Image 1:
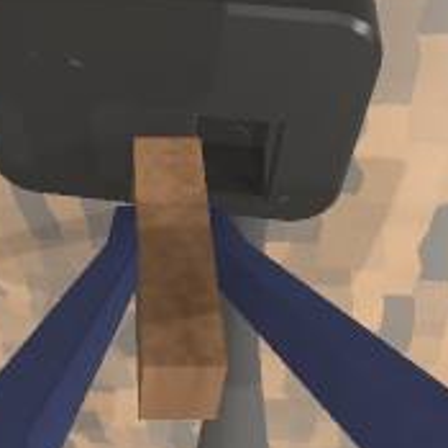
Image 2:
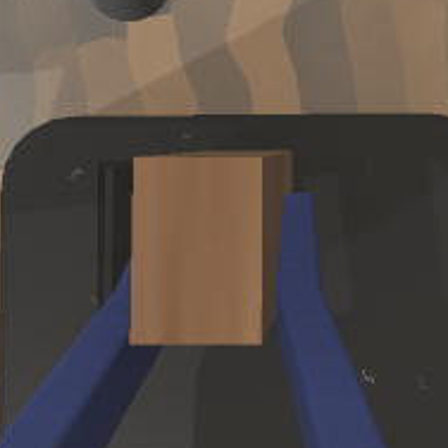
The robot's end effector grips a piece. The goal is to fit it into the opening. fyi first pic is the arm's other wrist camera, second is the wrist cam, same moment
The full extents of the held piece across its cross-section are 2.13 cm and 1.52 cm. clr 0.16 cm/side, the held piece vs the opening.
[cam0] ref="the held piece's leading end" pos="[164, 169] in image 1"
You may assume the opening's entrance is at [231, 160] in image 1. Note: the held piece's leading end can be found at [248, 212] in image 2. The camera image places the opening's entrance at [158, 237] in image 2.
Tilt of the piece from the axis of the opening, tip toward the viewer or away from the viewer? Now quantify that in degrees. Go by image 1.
0°
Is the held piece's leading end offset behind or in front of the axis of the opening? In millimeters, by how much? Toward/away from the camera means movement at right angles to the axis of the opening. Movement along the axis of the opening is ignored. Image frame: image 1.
3.8 mm behind
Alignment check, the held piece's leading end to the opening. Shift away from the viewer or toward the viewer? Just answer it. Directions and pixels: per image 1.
Toward
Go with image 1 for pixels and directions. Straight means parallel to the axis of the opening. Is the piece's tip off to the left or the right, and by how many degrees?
The left, 9°
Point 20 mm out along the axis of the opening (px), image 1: [228, 227]
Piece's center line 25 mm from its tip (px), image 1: [170, 254]
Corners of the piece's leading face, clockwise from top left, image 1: [134, 137], [200, 137], [192, 198], [131, 198]
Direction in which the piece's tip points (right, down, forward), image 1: [0.00, -0.73, 0.69]
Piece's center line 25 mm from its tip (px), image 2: [231, 225]
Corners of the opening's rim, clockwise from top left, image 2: [104, 166], [211, 164], [211, 308], [103, 311]
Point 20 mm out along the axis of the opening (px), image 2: [152, 251]
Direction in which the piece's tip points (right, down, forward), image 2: [0.03, 0.11, 0.99]
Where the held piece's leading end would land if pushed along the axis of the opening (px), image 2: [248, 212]
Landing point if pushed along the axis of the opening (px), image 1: [165, 165]
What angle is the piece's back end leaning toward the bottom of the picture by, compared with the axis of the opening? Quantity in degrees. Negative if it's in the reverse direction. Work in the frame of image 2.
0
